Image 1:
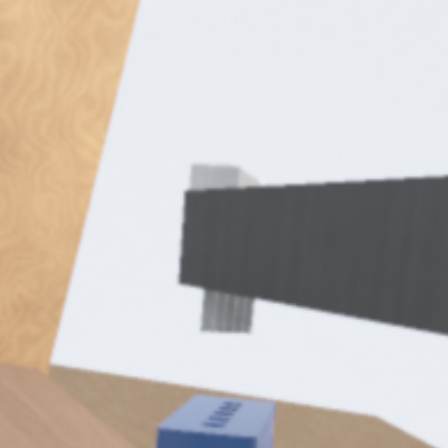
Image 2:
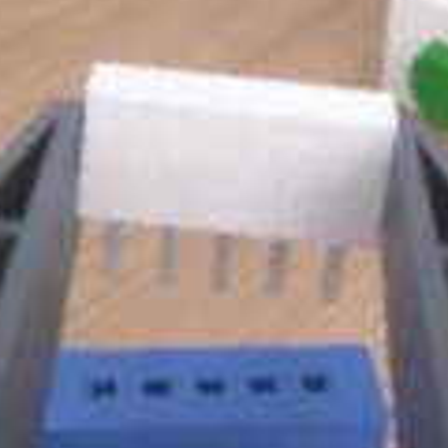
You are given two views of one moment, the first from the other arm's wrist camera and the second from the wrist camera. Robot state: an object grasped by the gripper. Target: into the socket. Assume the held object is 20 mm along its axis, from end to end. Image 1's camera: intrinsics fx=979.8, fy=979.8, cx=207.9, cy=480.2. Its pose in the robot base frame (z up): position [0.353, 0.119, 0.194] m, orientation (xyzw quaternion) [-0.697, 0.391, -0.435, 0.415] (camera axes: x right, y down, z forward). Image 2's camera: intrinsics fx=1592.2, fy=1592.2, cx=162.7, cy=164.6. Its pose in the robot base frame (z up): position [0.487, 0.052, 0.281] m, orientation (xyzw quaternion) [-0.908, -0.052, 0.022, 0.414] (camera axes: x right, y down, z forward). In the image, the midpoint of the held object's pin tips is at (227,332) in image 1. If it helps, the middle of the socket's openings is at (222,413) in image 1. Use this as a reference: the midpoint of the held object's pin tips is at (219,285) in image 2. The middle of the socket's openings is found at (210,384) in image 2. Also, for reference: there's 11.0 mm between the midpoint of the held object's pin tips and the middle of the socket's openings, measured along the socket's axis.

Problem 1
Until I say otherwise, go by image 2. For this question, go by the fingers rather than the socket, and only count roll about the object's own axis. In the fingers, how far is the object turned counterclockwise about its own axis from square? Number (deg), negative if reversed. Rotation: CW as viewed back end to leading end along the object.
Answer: 0
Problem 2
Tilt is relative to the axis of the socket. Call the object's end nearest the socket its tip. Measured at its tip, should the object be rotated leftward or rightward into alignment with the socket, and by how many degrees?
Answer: Rightward, 3°
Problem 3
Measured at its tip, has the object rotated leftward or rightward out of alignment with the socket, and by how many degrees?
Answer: Leftward, 3°
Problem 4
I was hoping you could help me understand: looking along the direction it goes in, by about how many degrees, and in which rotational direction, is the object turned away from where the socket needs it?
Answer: 8° clockwise
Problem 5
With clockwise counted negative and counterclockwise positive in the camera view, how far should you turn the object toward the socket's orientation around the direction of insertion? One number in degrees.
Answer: +8°
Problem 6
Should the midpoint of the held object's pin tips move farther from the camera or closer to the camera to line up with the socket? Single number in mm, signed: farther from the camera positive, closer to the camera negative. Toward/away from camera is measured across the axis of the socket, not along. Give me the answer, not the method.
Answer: -0.3
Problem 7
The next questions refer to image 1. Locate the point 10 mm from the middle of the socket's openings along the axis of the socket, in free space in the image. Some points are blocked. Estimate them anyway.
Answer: (228,340)
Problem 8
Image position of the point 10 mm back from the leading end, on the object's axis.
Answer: (234,257)
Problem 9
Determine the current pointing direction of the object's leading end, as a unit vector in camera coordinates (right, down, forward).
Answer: [-0.09, 0.98, 0.16]
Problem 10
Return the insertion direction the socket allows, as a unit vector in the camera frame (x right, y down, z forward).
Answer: [-0.08, 0.97, 0.22]
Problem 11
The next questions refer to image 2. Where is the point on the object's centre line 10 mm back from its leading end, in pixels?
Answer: (230,191)
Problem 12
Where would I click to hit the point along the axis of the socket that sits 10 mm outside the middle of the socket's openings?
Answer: (215,296)
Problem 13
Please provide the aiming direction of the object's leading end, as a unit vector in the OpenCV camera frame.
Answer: [-0.08, 0.88, 0.47]
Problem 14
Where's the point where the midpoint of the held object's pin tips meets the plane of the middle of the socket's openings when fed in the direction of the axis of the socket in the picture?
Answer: (214,382)
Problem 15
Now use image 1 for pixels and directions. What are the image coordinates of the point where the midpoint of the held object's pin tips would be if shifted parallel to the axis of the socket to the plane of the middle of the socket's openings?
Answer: (221,413)
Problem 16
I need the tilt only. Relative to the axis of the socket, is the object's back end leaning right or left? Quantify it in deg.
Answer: 1° right
